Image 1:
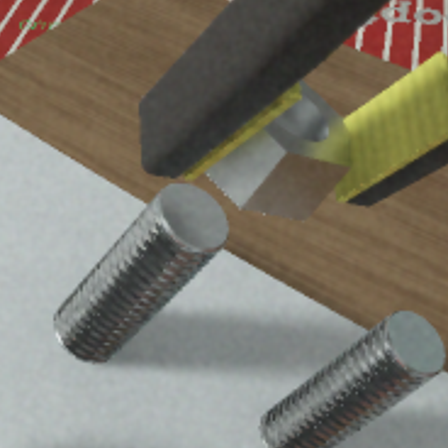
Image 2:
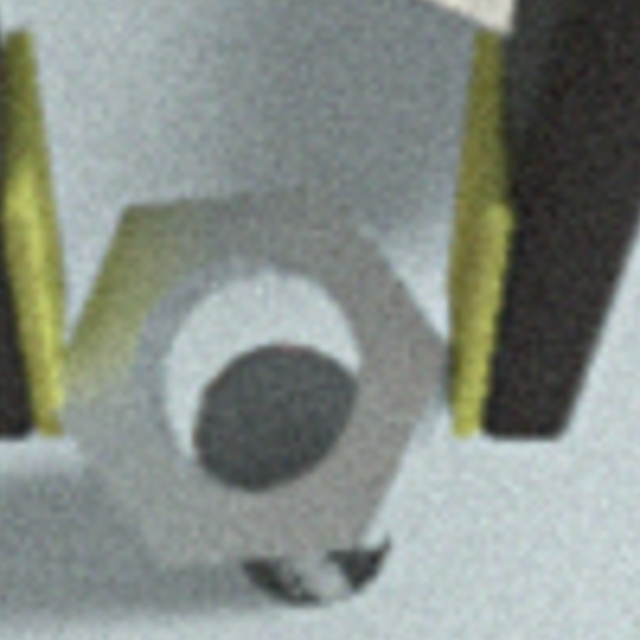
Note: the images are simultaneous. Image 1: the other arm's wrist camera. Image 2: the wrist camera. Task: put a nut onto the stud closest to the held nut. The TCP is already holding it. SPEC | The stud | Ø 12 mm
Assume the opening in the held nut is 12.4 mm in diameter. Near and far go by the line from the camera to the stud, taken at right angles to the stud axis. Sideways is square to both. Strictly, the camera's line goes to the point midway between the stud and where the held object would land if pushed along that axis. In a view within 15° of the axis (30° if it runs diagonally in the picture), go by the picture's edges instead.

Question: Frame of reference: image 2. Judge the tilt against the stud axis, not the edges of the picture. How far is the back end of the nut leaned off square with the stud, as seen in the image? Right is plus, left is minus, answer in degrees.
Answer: -4.4°
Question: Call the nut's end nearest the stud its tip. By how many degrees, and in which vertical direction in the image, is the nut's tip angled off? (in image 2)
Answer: 9.9° up
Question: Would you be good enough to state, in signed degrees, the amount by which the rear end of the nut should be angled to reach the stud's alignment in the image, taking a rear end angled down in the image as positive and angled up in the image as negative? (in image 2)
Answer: -9.9°
